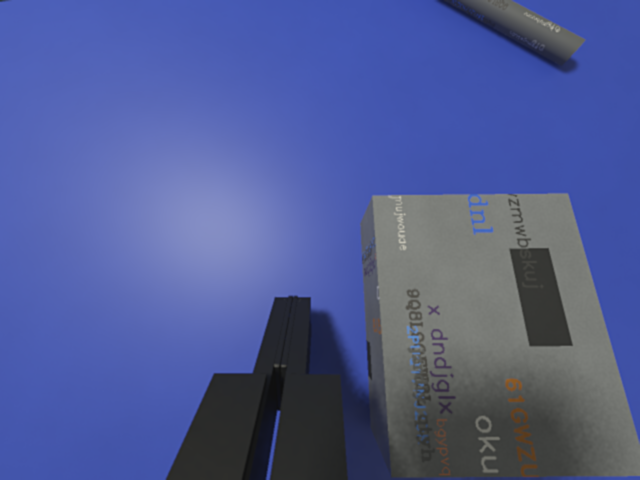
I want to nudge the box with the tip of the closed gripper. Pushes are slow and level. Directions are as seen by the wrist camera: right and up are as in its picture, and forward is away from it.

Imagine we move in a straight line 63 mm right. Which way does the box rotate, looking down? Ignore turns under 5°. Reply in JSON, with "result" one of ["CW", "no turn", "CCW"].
{"result": "no turn"}

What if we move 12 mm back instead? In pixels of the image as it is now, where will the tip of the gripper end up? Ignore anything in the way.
(291, 322)
